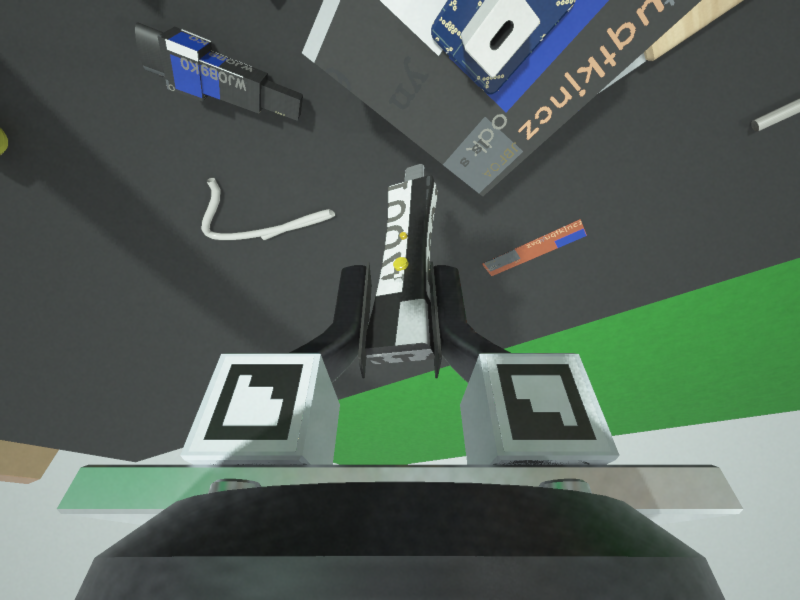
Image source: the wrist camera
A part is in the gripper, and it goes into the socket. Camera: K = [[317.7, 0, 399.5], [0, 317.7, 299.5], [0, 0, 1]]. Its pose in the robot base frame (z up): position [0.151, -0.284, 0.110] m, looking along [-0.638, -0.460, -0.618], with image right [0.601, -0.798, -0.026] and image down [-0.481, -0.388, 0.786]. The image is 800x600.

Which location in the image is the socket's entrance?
(501, 35)

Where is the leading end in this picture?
(414, 168)

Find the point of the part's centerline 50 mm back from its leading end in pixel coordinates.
(405, 277)

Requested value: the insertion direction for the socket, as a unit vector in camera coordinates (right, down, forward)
[0.03, -0.79, 0.62]

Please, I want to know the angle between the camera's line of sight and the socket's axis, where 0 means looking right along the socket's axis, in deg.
17°

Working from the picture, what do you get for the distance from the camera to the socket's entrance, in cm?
12.5 cm

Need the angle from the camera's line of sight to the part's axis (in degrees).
32°

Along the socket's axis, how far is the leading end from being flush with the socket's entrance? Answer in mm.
13.8 mm

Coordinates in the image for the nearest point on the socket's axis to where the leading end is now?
(510, 49)

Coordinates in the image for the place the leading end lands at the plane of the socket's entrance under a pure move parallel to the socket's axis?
(414, 149)

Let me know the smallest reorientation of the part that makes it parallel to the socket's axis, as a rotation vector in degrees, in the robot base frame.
[1, 4, 0]

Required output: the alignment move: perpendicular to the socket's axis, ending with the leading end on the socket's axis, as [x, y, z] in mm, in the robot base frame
[41.7, 1.1, 0.0]

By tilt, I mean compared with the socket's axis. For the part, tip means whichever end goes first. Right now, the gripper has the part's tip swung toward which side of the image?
Right

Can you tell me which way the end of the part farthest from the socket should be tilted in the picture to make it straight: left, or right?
Right

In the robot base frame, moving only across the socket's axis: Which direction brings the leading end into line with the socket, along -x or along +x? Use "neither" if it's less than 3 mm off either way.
+x

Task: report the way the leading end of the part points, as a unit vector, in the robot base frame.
[0.07, -0.02, -1.00]

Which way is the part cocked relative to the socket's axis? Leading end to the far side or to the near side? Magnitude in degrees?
near side, 1°

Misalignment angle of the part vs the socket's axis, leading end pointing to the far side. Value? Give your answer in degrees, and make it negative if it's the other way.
-1

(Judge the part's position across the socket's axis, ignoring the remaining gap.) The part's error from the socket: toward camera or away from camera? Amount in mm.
Away from camera, 24.2 mm.

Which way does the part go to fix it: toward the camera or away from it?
Toward the camera, 24.2 mm.

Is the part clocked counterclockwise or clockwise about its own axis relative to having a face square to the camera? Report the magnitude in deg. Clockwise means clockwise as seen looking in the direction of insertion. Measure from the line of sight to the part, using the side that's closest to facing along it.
counterclockwise, 23°

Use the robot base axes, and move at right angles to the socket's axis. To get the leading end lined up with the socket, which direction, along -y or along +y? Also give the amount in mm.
+y, 1.1 mm

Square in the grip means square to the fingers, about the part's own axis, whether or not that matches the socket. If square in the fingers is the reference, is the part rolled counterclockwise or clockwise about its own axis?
counterclockwise

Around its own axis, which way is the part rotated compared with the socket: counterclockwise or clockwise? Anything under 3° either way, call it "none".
clockwise

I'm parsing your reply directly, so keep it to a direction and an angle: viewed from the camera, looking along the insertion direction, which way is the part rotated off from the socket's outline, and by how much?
clockwise 32°
